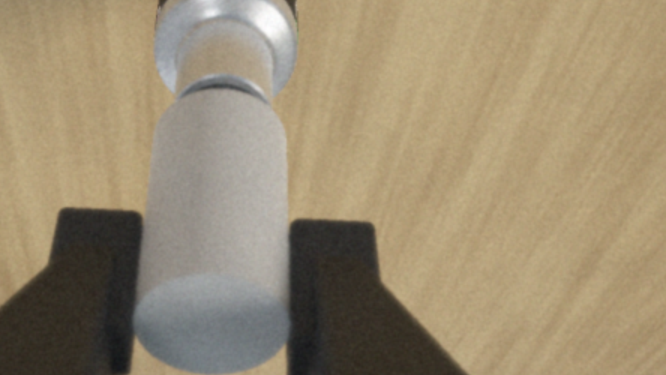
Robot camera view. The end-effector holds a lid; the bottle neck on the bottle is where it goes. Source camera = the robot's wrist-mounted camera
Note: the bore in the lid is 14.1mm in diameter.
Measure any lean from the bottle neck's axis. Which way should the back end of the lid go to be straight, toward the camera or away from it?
Toward the camera, by 3°.
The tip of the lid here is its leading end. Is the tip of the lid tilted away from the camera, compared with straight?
No
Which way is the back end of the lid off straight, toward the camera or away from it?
Away from the camera, by 3°.
